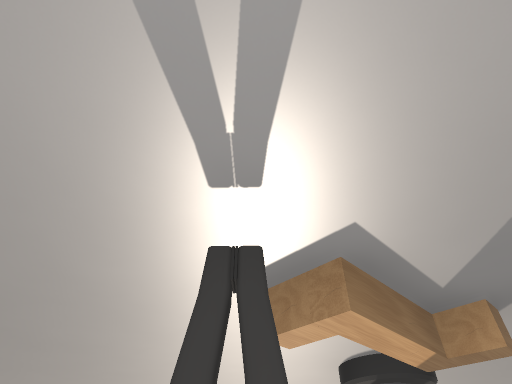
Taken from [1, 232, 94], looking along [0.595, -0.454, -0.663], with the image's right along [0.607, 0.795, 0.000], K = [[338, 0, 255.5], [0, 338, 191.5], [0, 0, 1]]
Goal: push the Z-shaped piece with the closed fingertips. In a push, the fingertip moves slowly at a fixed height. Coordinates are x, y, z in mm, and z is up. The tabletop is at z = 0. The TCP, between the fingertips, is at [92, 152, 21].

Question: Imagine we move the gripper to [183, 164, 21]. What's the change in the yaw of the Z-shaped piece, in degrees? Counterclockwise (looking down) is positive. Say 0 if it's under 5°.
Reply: 0

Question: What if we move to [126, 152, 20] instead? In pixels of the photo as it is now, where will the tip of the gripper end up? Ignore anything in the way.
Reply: [282, 280]

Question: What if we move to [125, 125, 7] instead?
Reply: [238, 272]
